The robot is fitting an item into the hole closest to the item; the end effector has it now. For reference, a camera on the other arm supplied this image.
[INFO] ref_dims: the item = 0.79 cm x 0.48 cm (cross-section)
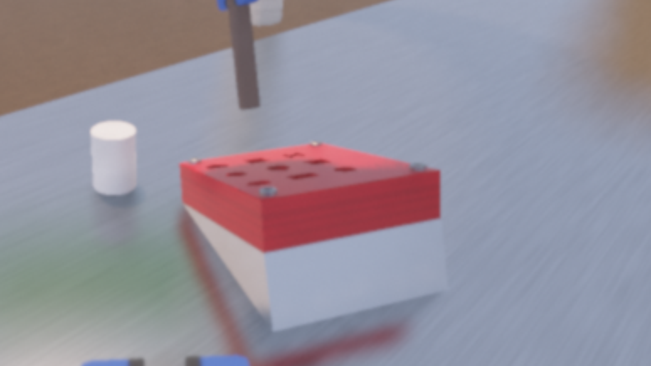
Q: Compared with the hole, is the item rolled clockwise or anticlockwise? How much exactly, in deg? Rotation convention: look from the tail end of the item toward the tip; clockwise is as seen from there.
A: Unclear from this view: somewhere between 27° clockwise and 9° anticlockwise. A closer look or another angle would help.

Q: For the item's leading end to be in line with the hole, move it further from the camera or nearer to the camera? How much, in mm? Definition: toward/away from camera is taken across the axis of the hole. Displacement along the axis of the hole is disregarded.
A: Hard to tell from this view: somewhere between 8.0 mm nearer and 4.0 mm further. A closer look or another angle would help.

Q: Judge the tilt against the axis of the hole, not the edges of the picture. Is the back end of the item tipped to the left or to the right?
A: left

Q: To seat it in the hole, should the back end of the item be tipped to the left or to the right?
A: right

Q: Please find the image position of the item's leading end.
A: [249, 108]

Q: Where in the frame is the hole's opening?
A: [258, 183]

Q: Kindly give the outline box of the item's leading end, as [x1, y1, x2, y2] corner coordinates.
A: [240, 106, 258, 109]

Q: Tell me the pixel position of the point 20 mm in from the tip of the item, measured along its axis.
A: [243, 51]

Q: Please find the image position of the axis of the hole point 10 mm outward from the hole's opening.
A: [257, 156]

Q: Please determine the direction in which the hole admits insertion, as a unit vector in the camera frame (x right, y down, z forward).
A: [0.08, 0.98, 0.20]

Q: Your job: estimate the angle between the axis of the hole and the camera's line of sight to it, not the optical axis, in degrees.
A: 77

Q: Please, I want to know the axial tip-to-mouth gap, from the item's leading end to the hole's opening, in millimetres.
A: 27.5

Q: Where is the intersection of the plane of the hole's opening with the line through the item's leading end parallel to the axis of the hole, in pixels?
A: [254, 183]

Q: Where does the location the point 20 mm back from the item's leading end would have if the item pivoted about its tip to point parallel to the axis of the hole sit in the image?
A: [246, 50]

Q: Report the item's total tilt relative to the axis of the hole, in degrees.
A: 3
